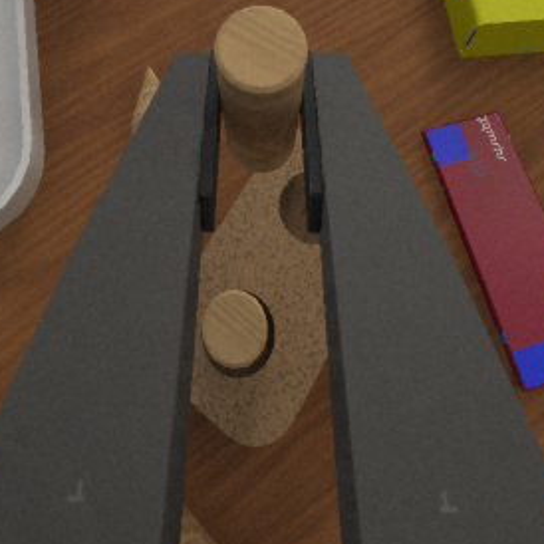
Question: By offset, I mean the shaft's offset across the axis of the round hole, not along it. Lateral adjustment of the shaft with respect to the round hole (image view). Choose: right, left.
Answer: Right
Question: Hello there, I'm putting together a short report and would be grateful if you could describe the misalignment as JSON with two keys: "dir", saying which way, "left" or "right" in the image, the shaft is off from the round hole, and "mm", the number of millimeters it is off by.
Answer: {"dir": "left", "mm": 13.6}
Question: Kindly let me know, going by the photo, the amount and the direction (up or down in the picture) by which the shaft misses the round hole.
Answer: Up, 3.3 mm
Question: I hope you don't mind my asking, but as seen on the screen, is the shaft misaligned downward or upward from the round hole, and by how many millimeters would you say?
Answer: Upward, 3.3 mm
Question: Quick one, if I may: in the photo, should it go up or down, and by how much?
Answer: Down, 3.3 mm
